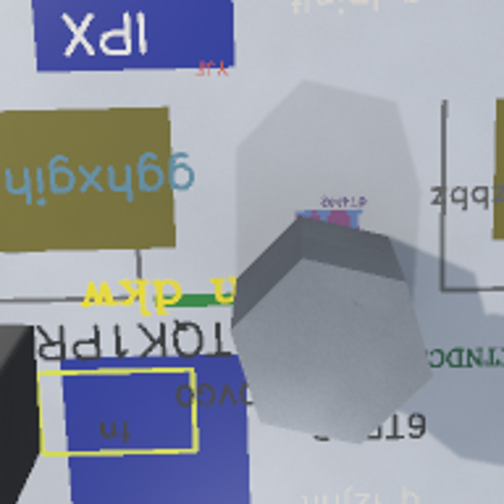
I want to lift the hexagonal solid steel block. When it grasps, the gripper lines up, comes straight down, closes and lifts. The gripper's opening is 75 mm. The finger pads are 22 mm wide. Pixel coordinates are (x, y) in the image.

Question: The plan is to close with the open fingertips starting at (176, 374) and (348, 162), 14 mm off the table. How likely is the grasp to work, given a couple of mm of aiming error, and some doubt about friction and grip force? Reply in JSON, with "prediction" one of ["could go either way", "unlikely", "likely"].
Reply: {"prediction": "could go either way"}
